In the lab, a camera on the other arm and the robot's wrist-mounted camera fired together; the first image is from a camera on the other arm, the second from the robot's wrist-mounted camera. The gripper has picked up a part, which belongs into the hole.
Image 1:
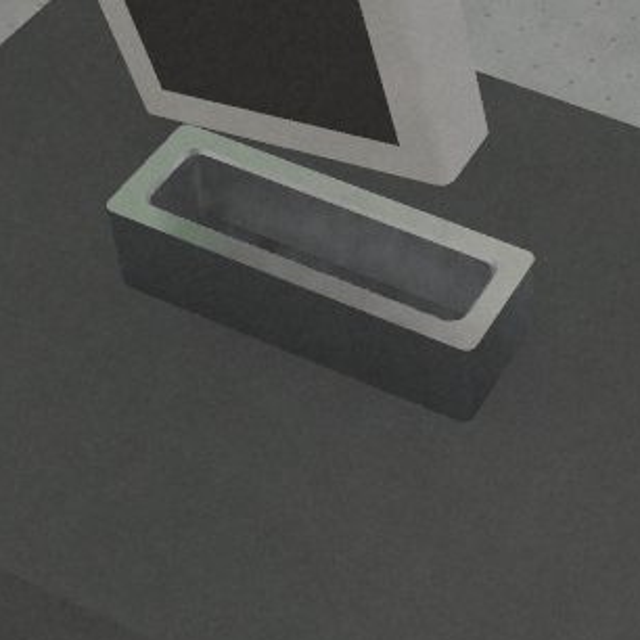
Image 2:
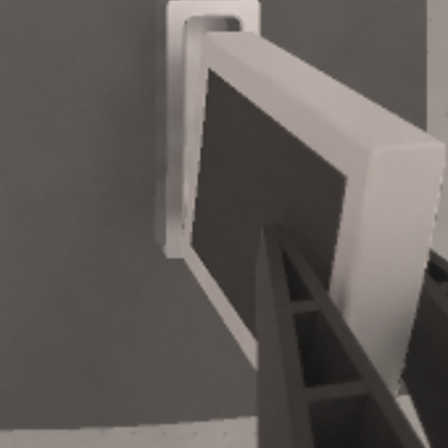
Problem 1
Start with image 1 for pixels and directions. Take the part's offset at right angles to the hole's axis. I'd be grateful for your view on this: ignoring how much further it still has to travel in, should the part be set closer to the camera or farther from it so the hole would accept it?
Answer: closer
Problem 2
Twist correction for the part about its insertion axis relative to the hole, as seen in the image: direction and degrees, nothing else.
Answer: counterclockwise 2°
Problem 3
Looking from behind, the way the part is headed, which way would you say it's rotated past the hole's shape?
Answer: Clockwise.
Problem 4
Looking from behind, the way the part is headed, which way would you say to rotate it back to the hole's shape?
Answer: Counterclockwise.
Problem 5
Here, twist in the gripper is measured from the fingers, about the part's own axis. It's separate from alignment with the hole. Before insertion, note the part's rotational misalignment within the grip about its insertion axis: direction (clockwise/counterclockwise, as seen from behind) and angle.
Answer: Clockwise, 3°
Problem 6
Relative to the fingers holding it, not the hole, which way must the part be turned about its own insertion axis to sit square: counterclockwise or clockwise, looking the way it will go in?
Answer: Counterclockwise
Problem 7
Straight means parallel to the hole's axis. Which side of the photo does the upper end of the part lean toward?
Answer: The left.
